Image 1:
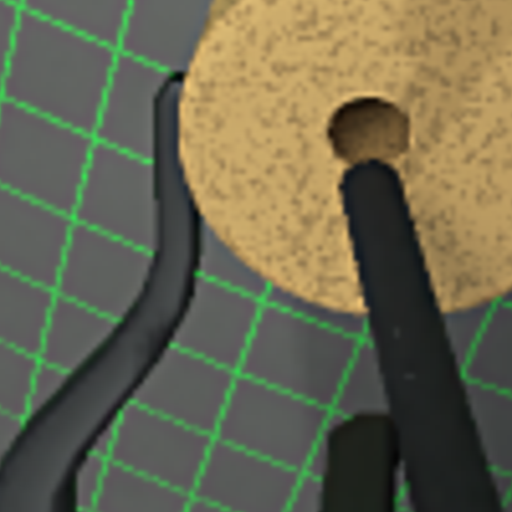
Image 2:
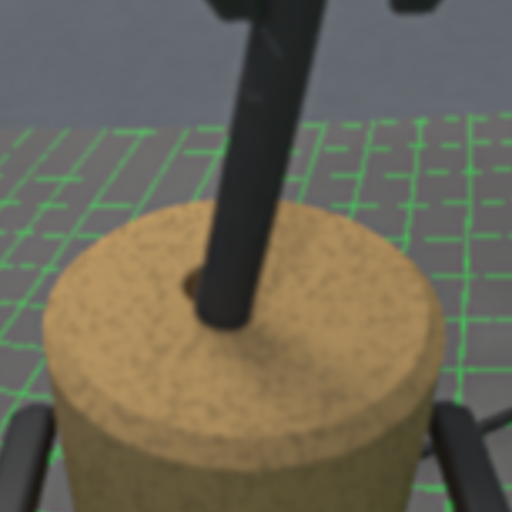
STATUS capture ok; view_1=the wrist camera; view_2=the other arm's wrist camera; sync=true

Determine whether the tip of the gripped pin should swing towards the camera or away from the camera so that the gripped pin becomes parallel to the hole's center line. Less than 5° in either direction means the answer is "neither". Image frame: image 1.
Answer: neither
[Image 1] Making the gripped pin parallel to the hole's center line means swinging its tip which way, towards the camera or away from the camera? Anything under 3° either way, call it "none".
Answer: none
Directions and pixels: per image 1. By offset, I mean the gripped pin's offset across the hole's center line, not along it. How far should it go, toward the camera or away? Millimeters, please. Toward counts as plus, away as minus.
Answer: +5 mm
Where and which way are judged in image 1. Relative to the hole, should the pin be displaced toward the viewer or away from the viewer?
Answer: Toward the viewer
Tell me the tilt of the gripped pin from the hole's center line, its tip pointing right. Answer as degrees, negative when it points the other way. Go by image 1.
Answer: -10
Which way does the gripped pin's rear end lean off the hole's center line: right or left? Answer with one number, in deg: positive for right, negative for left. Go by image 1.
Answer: 10
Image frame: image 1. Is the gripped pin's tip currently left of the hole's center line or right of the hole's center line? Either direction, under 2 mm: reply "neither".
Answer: neither
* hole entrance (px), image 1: [369, 135]
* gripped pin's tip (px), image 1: [370, 186]
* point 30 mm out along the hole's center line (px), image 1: [354, 377]
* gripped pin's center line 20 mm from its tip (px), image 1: [409, 336]
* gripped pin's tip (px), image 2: [221, 312]
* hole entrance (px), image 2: [219, 284]
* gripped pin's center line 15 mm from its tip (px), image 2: [254, 169]
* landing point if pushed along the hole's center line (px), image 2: [221, 317]
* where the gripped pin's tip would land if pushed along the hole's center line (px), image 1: [370, 182]
